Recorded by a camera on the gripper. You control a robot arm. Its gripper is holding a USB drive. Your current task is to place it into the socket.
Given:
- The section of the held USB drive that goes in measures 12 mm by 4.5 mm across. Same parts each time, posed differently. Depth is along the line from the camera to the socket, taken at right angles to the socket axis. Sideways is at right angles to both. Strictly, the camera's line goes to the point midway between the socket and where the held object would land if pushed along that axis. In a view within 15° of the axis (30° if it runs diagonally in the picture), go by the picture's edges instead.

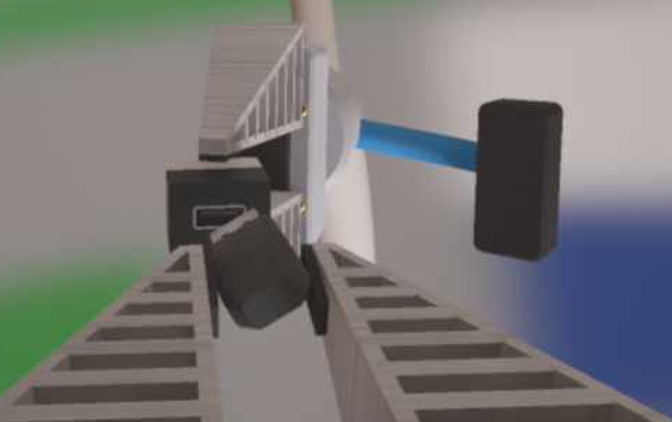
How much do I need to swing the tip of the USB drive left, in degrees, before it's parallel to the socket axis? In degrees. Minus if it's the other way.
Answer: -2

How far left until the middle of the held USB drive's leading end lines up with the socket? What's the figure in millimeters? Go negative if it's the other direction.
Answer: +2.8

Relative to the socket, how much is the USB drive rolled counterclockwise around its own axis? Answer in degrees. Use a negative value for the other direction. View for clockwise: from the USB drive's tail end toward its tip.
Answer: +29

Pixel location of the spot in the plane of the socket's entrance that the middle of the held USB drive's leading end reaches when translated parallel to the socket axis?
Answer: [226, 203]

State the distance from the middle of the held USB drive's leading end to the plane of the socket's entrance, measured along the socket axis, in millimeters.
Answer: 19.0 mm

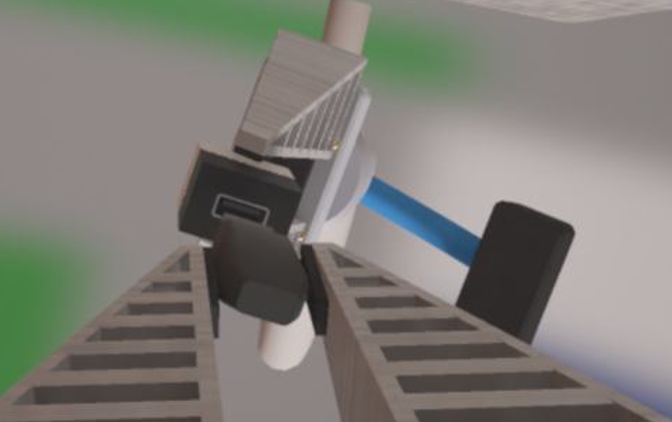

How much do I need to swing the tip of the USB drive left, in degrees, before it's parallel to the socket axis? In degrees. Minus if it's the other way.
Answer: 0

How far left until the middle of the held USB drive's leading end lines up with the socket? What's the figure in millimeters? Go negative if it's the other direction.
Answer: 0.0

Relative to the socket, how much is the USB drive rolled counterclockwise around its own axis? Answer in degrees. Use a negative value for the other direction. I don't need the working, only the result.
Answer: 0

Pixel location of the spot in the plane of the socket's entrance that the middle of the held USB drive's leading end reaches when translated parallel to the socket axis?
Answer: [240, 212]

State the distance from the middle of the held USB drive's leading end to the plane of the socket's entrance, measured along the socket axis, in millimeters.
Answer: 11.9 mm

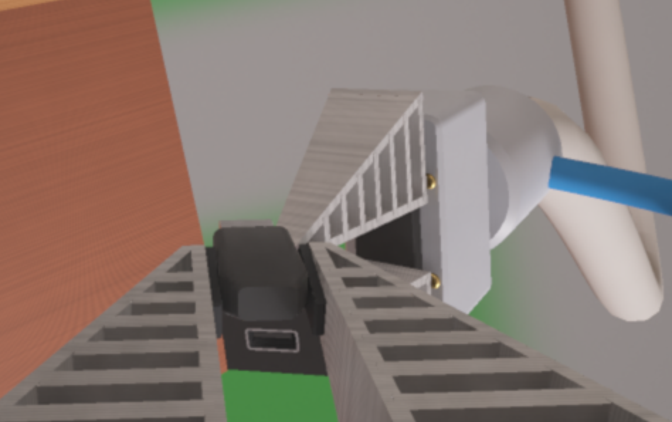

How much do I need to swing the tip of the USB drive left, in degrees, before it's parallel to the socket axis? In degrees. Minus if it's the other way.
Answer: -16

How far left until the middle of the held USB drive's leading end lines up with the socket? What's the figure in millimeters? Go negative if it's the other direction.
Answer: -16.6

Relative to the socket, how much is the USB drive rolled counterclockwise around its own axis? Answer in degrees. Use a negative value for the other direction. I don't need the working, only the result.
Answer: -7

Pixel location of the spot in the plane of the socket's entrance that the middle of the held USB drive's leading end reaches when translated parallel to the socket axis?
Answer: [255, 211]

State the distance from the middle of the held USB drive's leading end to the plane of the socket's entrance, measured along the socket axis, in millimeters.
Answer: 10.2 mm
